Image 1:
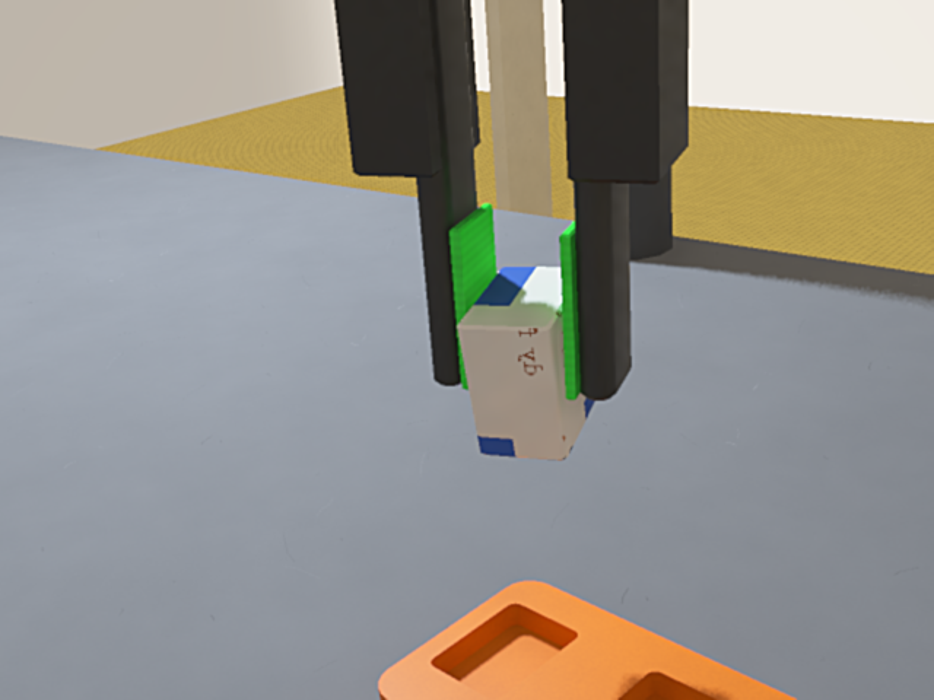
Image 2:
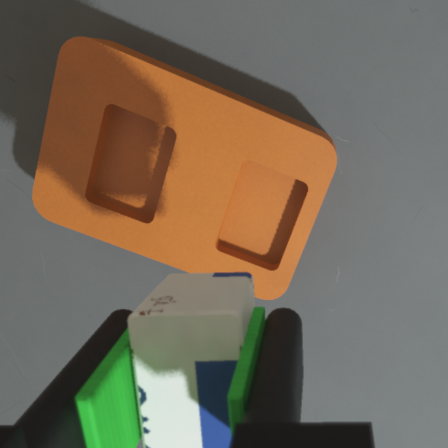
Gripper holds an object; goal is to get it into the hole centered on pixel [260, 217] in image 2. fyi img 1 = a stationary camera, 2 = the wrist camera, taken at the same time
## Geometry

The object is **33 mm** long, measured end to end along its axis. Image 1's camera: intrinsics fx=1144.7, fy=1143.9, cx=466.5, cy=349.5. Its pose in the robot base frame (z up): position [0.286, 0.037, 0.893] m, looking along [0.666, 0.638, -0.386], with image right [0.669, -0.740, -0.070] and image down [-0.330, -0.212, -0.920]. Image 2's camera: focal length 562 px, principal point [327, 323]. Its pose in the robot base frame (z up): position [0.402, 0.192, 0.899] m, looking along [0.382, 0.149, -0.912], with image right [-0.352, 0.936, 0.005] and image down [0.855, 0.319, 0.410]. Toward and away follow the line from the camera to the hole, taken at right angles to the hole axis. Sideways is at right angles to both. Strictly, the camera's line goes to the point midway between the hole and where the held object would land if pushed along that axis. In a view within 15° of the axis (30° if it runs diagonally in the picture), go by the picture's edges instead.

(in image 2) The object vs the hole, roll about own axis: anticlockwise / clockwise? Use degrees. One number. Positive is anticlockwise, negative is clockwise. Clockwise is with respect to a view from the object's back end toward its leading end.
23
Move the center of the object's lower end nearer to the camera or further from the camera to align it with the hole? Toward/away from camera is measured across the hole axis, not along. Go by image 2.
nearer
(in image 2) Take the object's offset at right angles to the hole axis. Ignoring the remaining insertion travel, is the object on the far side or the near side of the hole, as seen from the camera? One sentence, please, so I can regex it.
It is on the far side.
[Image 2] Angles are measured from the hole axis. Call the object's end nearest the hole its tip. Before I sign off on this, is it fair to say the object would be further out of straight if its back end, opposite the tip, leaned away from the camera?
No
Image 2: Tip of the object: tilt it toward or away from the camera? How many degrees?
Toward, 7°
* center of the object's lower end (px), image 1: [541, 423]
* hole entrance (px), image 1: [505, 648]
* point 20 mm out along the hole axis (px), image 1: [500, 577]
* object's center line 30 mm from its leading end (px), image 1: [524, 305]
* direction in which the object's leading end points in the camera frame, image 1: [0.15, 0.87, 0.46]
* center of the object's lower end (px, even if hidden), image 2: [214, 332]
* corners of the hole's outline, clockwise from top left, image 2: [243, 157], [310, 184], [276, 272], [213, 249]
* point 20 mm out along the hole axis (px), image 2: [253, 234]
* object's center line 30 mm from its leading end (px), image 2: [192, 382]
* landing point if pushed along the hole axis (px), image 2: [242, 263]
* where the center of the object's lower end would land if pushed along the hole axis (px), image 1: [551, 615]
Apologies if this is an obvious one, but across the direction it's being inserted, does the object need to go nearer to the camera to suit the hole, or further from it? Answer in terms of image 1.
nearer
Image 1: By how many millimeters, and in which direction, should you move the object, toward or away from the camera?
11.9 mm toward the camera
